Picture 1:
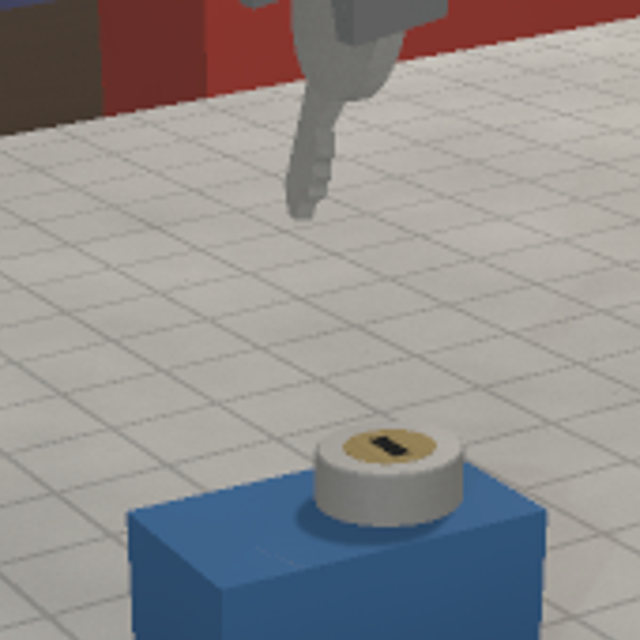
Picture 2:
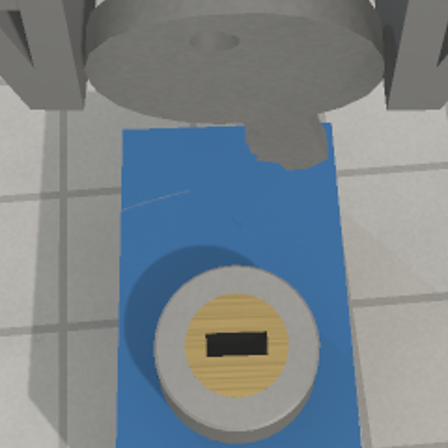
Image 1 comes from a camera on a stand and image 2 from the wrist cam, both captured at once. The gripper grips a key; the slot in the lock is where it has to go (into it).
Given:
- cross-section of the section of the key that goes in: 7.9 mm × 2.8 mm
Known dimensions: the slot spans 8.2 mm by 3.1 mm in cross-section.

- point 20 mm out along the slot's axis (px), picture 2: (237, 297)
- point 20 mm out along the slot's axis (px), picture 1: (391, 315)
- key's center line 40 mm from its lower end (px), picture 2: (209, 12)
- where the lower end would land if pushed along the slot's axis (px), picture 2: (284, 262)
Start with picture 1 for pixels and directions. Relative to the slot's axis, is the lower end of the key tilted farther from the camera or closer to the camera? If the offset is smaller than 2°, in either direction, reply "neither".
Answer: farther
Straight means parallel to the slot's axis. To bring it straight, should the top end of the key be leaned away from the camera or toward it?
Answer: Lean it 8 degrees away from the camera.
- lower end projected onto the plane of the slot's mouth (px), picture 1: (301, 446)
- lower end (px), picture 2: (296, 157)
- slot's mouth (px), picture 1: (389, 446)
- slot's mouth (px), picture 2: (236, 344)
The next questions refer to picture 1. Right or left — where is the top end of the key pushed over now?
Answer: It is pushed over to the right.
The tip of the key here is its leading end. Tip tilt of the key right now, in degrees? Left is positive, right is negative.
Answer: +13°
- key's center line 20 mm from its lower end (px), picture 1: (331, 78)
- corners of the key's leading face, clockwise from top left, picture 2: (285, 146), (306, 144), (307, 168), (286, 170)
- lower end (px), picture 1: (300, 216)
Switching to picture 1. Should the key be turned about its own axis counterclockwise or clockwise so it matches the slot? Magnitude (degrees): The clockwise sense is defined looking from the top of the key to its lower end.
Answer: counterclockwise, 2°
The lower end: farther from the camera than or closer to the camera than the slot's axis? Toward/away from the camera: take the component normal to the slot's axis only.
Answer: farther
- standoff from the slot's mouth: 34.6 mm
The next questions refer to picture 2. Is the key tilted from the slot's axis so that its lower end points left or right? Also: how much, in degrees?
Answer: right, 12°
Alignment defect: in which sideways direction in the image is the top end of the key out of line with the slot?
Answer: Left
